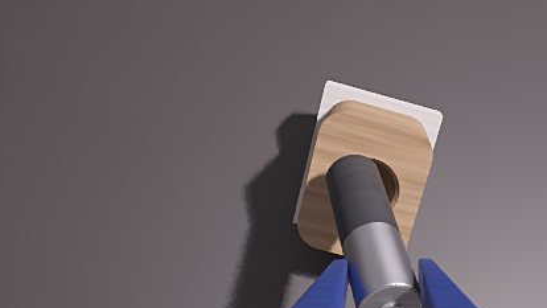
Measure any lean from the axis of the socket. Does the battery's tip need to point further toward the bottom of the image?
Yes
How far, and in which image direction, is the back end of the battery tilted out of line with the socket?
11° to the right
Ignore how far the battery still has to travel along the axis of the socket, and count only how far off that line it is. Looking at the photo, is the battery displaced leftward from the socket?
Yes
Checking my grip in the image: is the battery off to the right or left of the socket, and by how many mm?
Left, 3.8 mm
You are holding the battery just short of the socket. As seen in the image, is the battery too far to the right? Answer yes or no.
No
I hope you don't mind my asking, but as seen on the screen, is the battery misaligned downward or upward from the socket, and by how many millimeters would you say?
Upward, 4.9 mm
